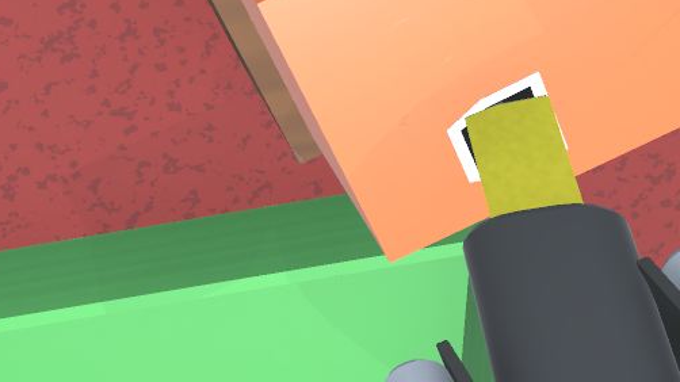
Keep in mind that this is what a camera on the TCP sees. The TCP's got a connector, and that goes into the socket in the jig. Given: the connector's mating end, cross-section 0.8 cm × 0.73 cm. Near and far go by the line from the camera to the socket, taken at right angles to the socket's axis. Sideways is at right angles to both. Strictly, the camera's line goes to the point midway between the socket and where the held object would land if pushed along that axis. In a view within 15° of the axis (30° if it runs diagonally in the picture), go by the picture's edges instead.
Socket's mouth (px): [505, 133]
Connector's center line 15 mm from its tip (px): [553, 273]
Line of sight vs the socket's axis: 45 degrees
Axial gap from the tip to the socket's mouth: 0.4 cm
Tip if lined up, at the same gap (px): [526, 157]
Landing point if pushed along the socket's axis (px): [488, 100]
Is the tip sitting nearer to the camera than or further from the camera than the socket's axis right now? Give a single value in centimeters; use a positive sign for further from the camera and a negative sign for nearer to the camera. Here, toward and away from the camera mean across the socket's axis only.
-0.5
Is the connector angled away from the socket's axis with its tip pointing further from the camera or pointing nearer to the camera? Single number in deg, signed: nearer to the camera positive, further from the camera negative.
13
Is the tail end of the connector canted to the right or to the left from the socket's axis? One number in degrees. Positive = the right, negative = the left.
-22
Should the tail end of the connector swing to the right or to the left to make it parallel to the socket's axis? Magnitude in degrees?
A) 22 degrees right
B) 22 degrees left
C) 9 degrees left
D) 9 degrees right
A
